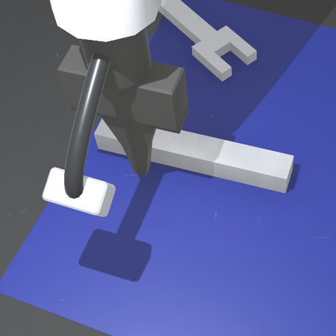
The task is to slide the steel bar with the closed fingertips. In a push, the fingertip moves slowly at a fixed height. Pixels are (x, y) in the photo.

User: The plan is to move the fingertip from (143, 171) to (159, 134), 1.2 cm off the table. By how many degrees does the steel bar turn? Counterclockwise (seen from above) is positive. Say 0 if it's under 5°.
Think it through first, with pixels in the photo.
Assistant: In the photo, it goes mostly up.
The center of mass is at (193, 152).
The push's line passes left of the center of mass.
Pushing up, left of the center of mass, turns it clockwise.
Answer: -17
